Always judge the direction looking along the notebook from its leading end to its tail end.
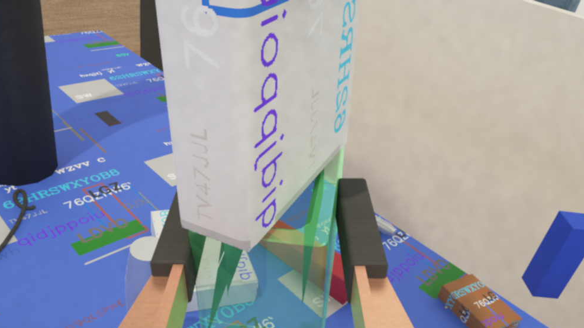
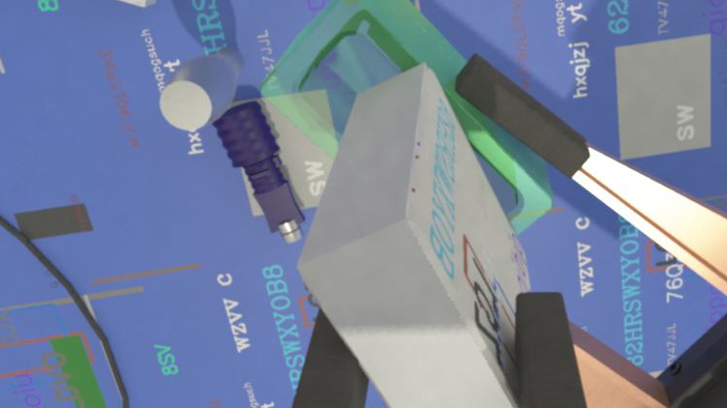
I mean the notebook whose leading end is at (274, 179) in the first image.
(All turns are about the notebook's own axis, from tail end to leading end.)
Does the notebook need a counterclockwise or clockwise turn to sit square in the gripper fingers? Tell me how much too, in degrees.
counterclockwise, 25°
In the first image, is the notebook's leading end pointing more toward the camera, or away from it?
away
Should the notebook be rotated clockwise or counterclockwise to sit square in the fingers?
counterclockwise
